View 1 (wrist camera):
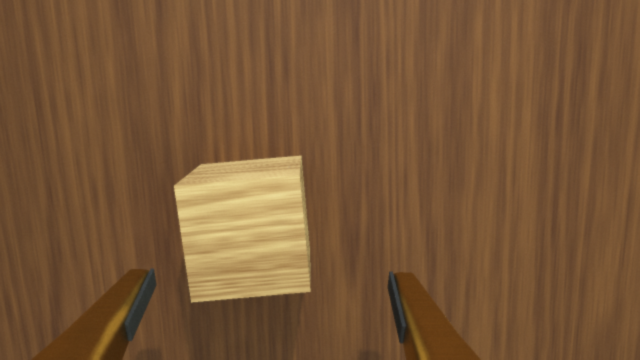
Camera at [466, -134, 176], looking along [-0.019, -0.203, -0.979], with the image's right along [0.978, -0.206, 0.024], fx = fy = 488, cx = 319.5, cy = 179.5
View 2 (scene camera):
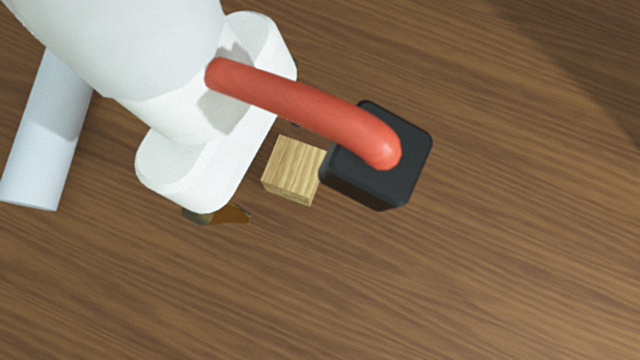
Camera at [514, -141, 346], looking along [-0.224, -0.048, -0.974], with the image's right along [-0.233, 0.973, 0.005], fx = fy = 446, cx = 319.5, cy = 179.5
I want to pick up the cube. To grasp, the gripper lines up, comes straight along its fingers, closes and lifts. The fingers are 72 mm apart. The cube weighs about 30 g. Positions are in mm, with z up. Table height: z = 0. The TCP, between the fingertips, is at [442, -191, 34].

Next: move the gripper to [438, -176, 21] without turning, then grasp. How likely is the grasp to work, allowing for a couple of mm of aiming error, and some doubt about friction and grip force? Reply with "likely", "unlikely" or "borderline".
likely
